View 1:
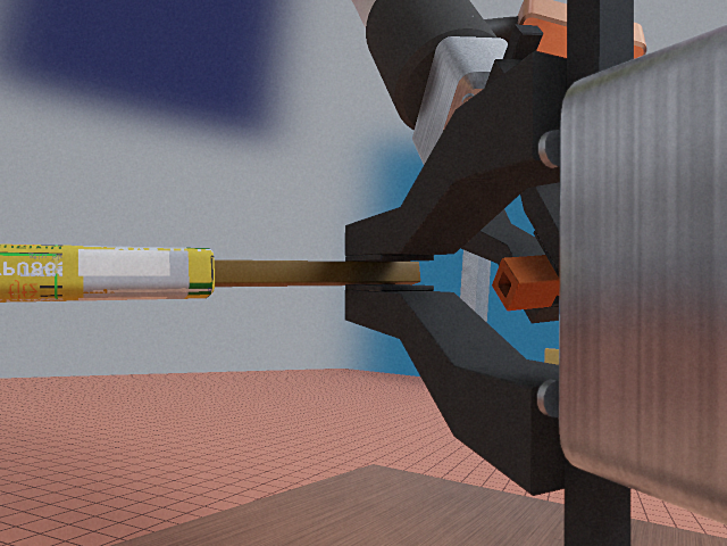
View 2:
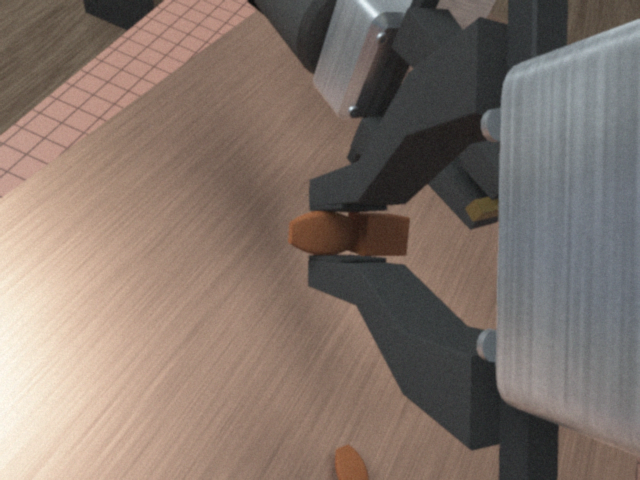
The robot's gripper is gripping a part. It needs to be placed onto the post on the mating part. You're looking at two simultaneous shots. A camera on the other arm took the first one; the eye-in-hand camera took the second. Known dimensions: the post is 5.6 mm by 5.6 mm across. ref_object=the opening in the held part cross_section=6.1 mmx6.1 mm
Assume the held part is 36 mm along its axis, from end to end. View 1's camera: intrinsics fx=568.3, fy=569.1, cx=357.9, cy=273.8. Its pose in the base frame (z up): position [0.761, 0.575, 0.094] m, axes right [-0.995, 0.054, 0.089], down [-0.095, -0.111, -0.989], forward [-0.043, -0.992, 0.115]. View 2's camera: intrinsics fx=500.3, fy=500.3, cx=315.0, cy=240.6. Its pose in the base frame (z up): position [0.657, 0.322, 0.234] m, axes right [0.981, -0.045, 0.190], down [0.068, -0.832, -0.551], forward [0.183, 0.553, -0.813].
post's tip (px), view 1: [414, 273]
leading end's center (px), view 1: [504, 284]
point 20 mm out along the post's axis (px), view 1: [473, 273]
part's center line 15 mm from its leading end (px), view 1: [548, 280]
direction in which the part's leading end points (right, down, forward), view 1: [-0.96, 0.08, -0.26]
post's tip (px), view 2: [473, 210]
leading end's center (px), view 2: [397, 234]
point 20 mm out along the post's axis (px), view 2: [429, 220]
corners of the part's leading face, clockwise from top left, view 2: [388, 213], [410, 217], [407, 256], [385, 249]
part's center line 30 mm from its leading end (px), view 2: [310, 233]
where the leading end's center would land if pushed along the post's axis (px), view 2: [469, 217]
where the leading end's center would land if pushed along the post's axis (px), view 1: [414, 285]
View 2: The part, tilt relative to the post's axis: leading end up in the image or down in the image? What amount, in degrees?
down, 11 deg
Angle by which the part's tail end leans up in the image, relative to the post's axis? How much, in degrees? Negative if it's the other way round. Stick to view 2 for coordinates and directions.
+11
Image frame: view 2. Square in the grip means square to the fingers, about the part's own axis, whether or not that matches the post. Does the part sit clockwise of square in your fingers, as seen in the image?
Yes
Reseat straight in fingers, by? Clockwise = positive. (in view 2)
-7°
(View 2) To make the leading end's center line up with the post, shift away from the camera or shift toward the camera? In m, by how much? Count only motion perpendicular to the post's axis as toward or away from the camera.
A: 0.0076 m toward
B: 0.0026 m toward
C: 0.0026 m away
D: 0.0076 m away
B
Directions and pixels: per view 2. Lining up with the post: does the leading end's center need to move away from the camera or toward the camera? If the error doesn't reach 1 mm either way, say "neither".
toward
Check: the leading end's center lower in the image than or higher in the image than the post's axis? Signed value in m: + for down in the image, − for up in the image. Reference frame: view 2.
+0.0020
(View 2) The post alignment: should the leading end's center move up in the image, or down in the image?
up
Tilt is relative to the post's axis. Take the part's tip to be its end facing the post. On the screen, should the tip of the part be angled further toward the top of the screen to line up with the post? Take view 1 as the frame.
Yes
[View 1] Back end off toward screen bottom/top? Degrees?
Toward screen top, 4°
